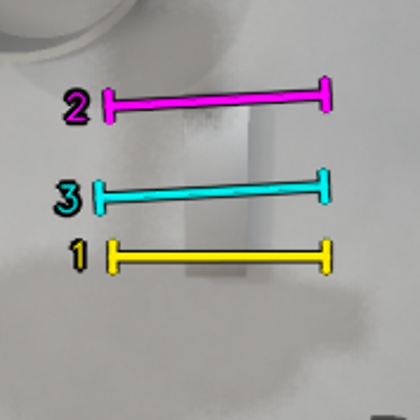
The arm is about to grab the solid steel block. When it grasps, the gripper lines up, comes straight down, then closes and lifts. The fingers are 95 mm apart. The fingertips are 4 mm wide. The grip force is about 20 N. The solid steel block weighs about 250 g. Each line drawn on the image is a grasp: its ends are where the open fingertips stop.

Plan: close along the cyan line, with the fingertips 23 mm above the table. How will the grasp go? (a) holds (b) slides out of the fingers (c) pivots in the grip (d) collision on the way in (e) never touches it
e
